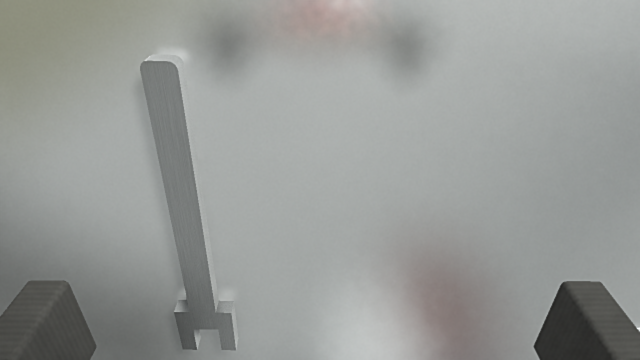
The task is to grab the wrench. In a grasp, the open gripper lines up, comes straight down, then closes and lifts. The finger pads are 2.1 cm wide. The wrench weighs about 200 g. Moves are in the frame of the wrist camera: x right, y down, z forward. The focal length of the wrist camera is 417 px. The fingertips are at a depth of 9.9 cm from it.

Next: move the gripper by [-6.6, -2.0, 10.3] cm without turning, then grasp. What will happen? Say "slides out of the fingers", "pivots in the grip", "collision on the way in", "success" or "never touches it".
success

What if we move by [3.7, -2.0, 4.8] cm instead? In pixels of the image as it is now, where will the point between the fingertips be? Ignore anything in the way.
[421, 212]

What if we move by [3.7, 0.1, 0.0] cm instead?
[473, 318]

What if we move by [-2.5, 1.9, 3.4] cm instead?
[239, 340]
